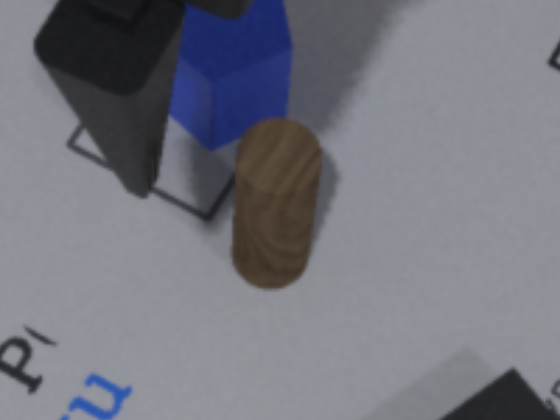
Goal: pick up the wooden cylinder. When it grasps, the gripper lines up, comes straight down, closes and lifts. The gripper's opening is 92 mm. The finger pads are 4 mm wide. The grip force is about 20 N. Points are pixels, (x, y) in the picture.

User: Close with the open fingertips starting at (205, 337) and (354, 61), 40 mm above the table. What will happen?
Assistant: It's held firmly, and lifts cleanly.
